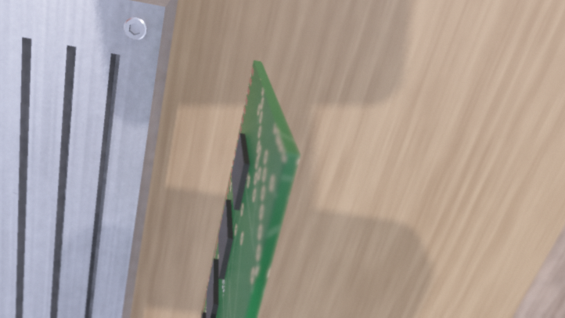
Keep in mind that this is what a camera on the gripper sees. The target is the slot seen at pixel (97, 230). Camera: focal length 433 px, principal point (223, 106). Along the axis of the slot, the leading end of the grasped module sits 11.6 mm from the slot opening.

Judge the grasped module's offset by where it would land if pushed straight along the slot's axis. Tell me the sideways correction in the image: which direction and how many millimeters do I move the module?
Left, 29.5 mm
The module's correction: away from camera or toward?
Away from the camera.
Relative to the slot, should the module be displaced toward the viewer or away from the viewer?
Away from the viewer
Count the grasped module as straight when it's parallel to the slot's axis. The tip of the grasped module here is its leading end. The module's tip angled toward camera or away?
away
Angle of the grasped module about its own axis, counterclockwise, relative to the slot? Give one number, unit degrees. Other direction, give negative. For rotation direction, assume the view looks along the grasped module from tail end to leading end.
+1
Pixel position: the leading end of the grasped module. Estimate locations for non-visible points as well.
(216, 256)
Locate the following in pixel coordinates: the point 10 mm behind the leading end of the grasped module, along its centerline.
(216, 288)
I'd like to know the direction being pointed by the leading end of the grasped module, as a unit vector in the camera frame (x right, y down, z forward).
[-0.01, -0.33, 0.94]
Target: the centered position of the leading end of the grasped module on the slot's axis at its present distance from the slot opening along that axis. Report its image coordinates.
(83, 262)
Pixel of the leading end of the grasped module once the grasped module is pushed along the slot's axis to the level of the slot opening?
(216, 225)
